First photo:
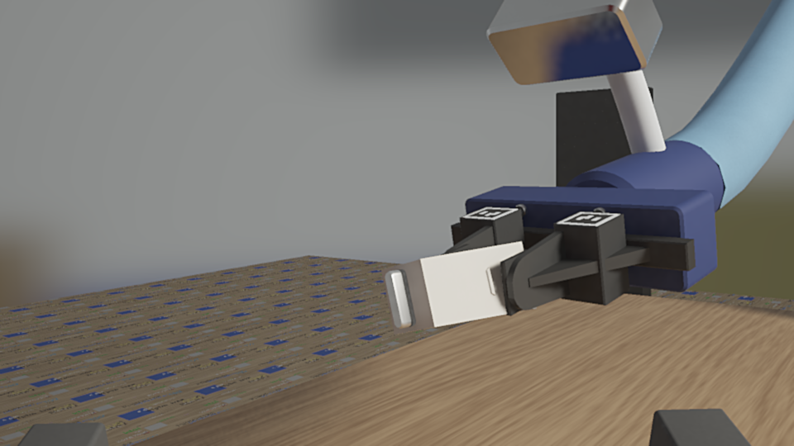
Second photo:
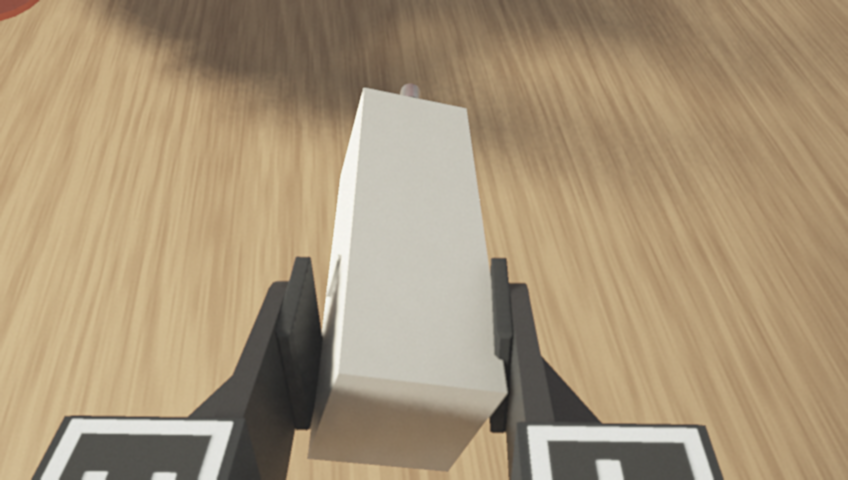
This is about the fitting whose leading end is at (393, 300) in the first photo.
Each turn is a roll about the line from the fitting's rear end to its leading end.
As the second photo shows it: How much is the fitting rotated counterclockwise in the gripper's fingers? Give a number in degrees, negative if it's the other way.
-17
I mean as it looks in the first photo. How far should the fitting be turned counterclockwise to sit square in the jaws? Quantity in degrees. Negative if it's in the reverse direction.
-17
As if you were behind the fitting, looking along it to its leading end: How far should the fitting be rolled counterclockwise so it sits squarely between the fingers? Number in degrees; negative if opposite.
17
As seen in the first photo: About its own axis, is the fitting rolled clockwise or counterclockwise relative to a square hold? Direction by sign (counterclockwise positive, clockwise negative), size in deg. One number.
17
